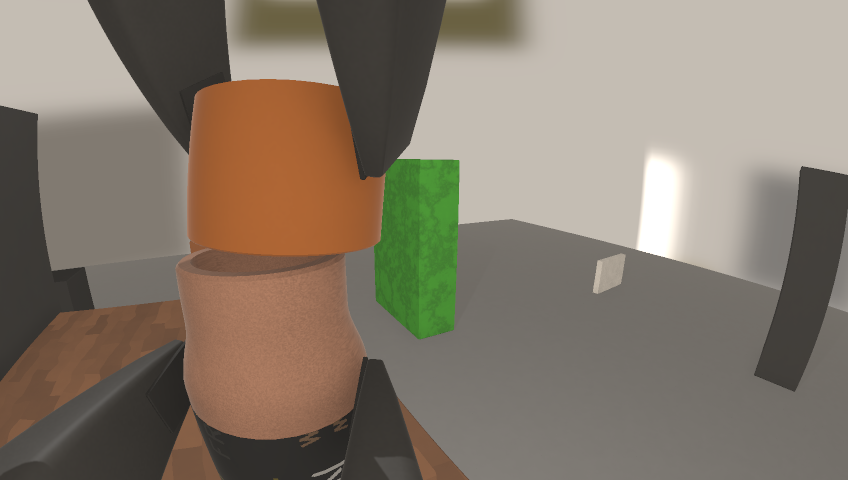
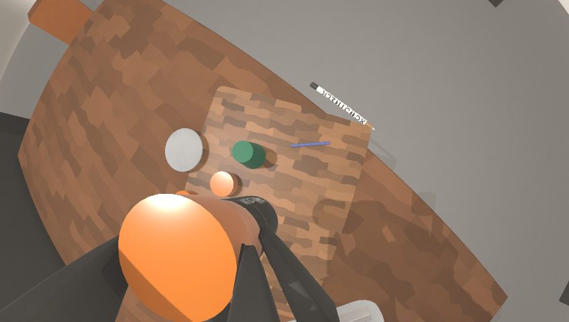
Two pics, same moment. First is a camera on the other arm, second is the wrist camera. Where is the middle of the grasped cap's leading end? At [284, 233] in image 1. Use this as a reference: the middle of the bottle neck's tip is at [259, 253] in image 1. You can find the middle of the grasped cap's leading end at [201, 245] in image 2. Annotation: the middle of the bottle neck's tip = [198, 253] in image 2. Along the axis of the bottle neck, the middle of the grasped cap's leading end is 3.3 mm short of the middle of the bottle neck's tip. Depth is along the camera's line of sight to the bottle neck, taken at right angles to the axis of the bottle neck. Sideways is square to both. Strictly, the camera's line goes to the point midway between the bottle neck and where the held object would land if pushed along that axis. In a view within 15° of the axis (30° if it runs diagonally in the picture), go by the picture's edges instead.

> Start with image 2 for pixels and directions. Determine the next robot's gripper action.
Swing the grasped cap's rear end 5° left and 2° down in the image, pivoting on its leading end. Move the grasped cap 3 mm left and 4 mm down in the image. Then guide it straight on.
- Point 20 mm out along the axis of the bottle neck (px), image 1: [254, 148]
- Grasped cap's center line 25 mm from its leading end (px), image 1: [292, 106]
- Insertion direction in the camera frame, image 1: [0.00, 0.98, 0.17]
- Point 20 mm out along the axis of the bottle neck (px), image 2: [172, 268]
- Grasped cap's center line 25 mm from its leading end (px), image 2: [170, 262]
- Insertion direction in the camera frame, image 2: [0.10, 0.12, 0.99]
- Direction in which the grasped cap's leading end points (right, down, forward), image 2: [0.02, 0.15, 0.99]
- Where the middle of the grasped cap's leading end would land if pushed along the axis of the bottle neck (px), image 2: [205, 243]
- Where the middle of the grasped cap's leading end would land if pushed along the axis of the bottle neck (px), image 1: [285, 250]
